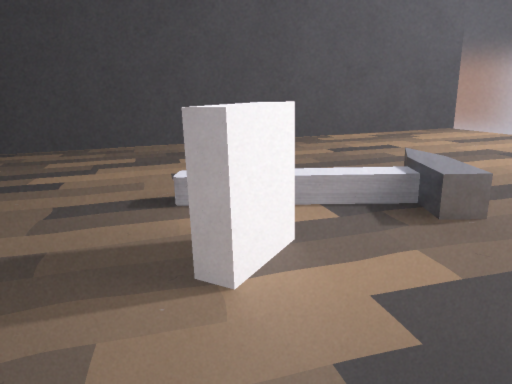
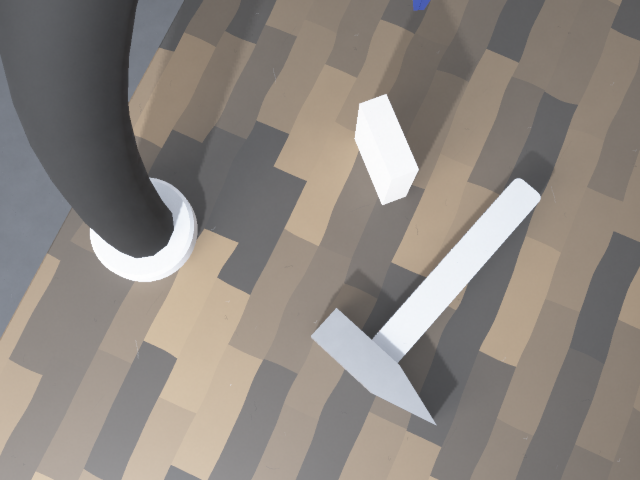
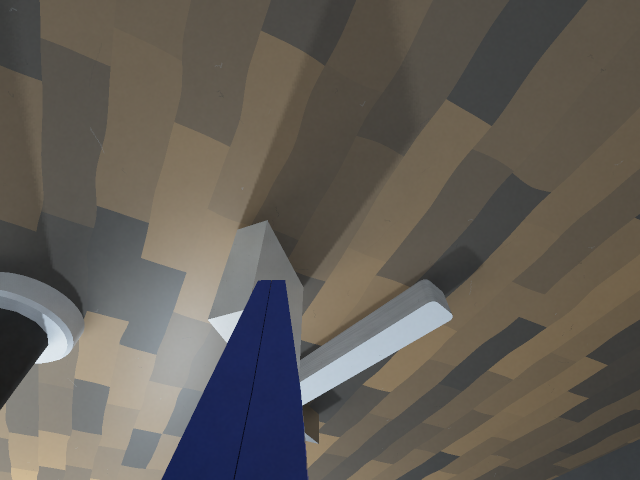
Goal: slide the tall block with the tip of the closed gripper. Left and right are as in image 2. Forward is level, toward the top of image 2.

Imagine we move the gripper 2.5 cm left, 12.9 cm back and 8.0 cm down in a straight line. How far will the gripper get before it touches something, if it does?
About 8.5 cm
